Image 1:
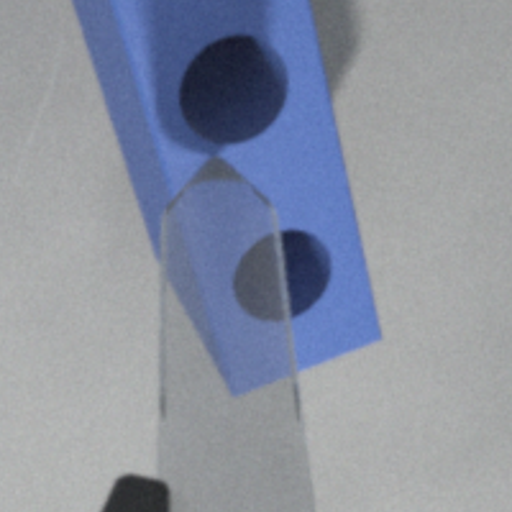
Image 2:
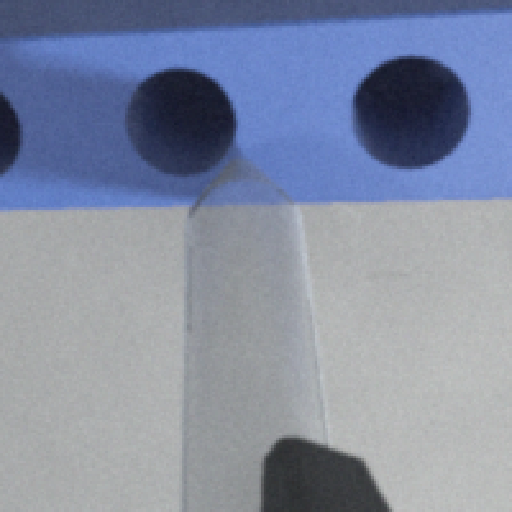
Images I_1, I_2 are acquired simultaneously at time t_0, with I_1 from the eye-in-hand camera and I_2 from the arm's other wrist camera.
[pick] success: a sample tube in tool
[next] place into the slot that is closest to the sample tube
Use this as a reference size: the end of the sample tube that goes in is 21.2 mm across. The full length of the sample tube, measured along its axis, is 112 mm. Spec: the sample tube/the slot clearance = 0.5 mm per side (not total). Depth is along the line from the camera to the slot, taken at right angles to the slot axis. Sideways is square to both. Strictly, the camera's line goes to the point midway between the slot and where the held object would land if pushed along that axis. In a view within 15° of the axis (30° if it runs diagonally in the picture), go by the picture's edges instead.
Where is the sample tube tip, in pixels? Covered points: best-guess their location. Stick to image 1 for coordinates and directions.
[216, 167]
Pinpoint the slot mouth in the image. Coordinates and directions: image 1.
[234, 91]
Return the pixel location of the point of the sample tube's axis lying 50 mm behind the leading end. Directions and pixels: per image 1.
[226, 347]
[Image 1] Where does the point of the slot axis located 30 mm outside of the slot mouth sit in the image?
[289, 146]
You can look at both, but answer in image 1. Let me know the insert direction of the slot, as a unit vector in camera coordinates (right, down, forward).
[-0.23, -0.43, 0.88]
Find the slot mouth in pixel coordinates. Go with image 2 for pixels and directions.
[180, 122]
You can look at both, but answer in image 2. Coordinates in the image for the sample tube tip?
[240, 168]
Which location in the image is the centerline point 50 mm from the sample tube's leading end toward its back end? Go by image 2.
[250, 348]
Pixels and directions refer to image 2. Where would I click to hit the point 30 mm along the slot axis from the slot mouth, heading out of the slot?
[151, 168]
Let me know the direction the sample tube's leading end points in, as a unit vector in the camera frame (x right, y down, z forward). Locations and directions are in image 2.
[0.03, -0.61, 0.79]
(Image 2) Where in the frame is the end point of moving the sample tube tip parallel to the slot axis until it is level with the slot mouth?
[243, 161]
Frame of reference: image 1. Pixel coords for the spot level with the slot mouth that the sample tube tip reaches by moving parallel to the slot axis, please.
[209, 159]
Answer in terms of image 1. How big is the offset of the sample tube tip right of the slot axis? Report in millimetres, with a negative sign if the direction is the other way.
-4.6
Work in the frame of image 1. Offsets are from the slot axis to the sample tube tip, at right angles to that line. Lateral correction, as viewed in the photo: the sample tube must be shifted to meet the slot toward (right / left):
Right
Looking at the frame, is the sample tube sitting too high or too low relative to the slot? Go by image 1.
Too low
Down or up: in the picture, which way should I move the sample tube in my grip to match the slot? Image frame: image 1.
up
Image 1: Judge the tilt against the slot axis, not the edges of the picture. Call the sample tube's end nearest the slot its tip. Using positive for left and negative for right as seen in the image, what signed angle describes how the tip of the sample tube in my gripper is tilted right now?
-15°
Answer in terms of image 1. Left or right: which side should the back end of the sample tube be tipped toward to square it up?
Right
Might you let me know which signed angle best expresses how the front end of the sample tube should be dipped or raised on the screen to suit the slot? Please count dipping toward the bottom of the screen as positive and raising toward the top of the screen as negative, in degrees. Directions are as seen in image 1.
+12°
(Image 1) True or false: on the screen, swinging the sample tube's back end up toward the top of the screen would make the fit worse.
False
